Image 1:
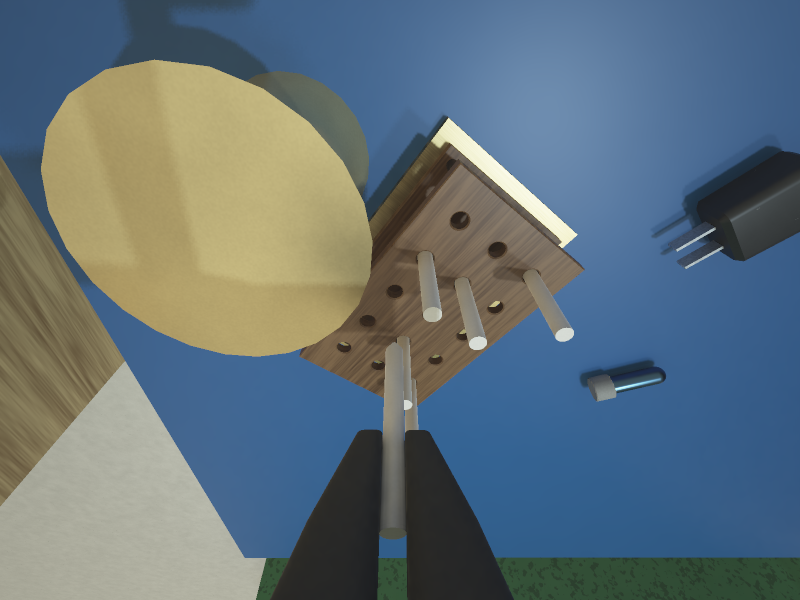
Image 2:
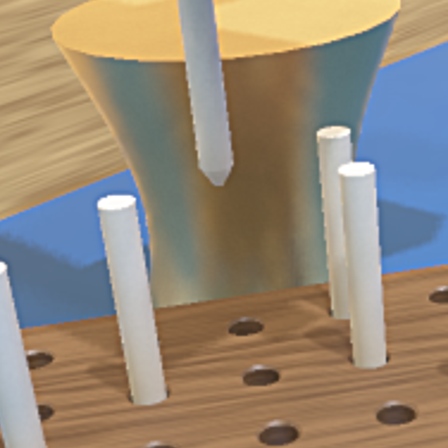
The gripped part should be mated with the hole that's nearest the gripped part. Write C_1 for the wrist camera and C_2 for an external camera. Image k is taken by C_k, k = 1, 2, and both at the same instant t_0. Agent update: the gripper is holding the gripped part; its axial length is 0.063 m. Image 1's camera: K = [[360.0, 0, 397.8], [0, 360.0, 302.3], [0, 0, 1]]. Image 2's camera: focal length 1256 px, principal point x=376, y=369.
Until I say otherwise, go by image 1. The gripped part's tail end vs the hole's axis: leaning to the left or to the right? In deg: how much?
0°
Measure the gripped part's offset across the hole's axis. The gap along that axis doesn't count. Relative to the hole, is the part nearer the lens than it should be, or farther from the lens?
Farther
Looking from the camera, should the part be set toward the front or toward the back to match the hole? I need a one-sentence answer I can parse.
It should be set toward the front.
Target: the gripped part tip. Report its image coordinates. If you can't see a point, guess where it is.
x=394, y=343
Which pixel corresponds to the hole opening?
x=394, y=292
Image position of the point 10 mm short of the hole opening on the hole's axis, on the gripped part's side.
x=394, y=306
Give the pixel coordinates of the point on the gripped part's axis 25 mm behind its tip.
x=393, y=398
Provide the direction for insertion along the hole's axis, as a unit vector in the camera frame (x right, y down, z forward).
[0.00, -0.58, 0.81]
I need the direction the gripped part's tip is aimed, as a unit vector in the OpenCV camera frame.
[0.00, -0.58, 0.81]
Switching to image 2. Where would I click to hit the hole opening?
x=245, y=326
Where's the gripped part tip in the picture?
x=218, y=184
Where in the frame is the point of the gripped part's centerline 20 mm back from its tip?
x=205, y=76
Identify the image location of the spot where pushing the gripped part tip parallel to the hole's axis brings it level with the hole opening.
x=237, y=330
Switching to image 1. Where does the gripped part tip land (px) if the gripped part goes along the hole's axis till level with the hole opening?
x=394, y=296
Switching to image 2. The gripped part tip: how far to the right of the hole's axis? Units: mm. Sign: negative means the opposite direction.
-1.7
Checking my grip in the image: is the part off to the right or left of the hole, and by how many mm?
Left, 1.7 mm
